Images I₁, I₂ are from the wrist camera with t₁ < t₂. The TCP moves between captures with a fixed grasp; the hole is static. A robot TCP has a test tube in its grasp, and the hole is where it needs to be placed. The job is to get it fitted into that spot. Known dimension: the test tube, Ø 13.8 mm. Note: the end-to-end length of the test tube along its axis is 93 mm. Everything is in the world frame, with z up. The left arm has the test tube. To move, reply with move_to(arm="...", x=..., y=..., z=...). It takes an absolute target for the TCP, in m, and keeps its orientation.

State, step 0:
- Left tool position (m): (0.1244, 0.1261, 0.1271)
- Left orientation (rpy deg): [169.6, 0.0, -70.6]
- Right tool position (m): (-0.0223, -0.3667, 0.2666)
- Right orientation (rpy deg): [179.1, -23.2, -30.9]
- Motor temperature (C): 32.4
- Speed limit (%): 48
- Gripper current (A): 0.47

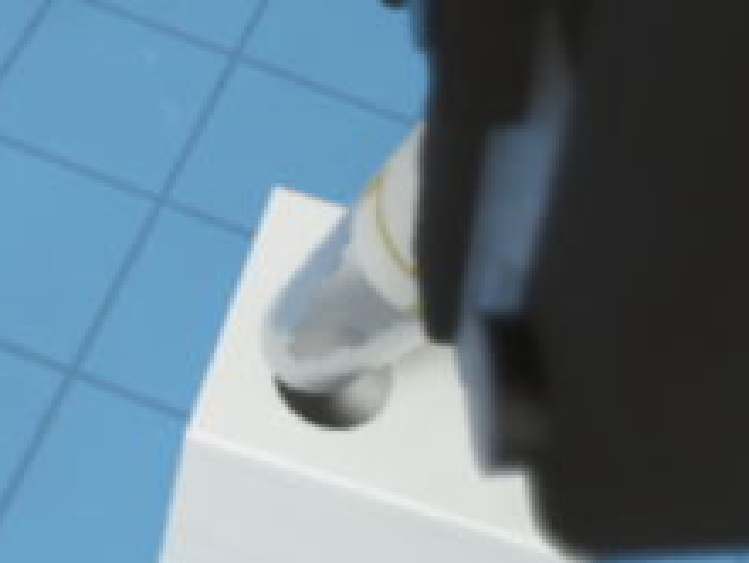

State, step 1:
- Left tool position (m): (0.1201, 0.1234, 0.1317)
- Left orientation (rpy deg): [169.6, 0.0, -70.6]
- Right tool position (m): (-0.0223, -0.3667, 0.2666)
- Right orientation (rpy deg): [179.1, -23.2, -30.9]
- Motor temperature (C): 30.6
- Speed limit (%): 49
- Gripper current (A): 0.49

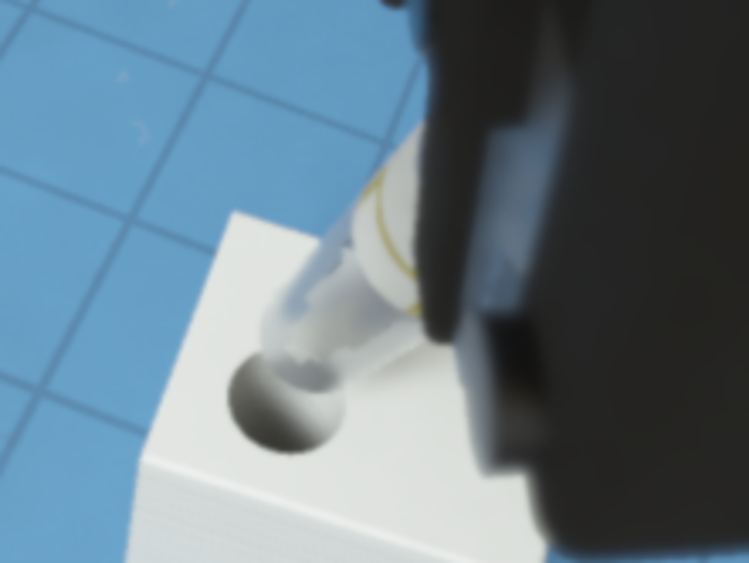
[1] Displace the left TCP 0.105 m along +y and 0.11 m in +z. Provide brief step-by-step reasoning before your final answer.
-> Now at (0.1201, 0.1234, 0.1317)
Move by (0.0000, 0.1050, 0.1100)
x: 0.1201 + 0.0000 = 0.1201
y: 0.1234 + 0.1050 = 0.2284
z: 0.1317 + 0.1100 = 0.2417
Answer: move_to(arm="left", x=0.1201, y=0.2284, z=0.2417)
